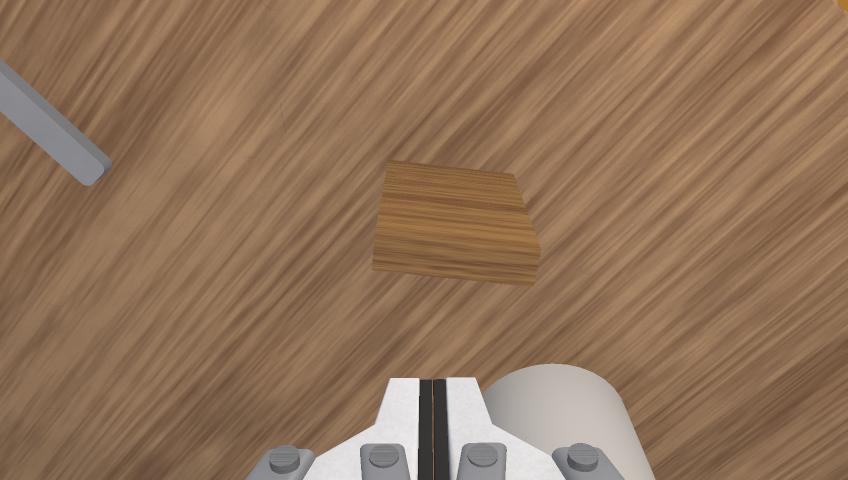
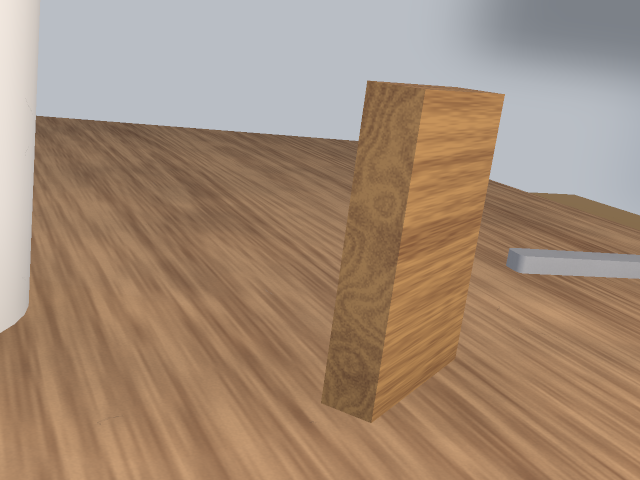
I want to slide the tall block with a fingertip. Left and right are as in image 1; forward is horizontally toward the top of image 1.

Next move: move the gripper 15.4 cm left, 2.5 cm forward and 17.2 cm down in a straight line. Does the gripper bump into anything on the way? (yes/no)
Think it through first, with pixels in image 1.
Path of the gripper's tip: (432, 418) to (56, 93)
Height above the table: 19.4 cm to 2.2 cm
Nothing is in the way.
Answer: no
